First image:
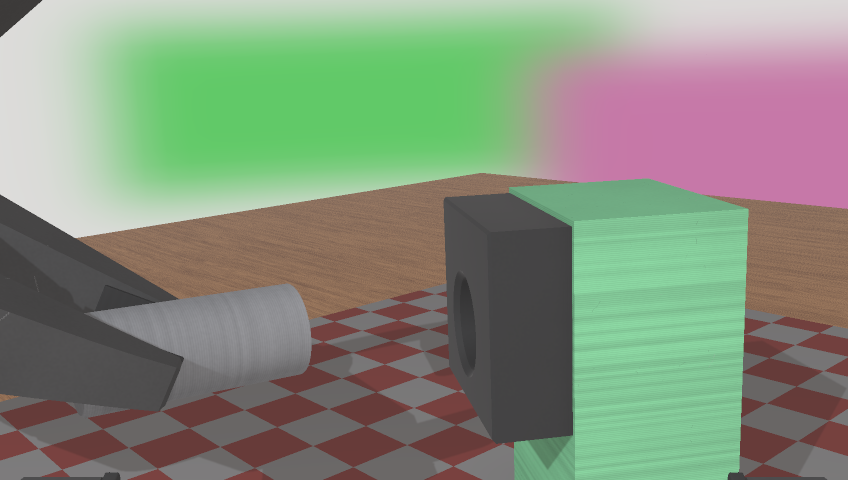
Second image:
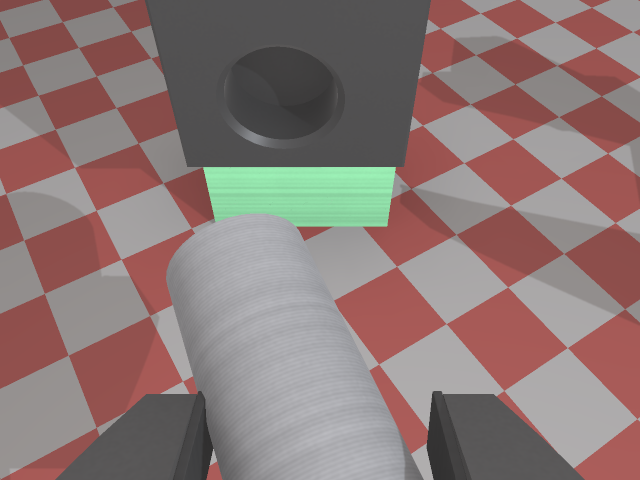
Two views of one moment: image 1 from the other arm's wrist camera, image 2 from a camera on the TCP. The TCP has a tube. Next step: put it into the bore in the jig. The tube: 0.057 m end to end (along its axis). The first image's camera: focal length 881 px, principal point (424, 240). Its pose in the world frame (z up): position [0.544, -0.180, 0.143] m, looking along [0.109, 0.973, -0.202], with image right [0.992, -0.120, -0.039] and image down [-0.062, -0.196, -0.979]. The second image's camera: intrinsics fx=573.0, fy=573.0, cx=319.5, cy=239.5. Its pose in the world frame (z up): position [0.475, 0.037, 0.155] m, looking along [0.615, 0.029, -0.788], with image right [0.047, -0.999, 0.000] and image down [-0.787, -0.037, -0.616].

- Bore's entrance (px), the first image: (464, 323)
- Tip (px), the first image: (292, 328)
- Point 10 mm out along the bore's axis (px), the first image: (428, 326)
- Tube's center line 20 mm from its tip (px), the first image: (221, 341)
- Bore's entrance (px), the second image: (280, 101)
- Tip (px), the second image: (237, 264)
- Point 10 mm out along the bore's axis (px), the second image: (278, 130)
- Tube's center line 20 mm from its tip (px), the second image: (274, 358)
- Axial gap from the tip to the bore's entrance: 47.0 mm
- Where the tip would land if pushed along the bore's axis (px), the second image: (255, 97)
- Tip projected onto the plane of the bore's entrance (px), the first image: (459, 314)

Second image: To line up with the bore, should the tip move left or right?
Right

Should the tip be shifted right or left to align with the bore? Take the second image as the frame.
Right

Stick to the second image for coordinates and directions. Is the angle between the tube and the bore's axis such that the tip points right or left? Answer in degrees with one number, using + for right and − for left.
-21

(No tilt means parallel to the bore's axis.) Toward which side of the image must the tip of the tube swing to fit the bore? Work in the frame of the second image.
Right

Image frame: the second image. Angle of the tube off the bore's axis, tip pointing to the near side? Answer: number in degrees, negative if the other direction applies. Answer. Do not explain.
-5

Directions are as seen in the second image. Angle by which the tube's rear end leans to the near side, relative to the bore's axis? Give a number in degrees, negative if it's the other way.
5

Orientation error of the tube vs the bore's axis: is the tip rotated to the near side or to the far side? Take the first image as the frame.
Far side

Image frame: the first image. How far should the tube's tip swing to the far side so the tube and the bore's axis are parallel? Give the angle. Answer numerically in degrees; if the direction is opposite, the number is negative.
-22
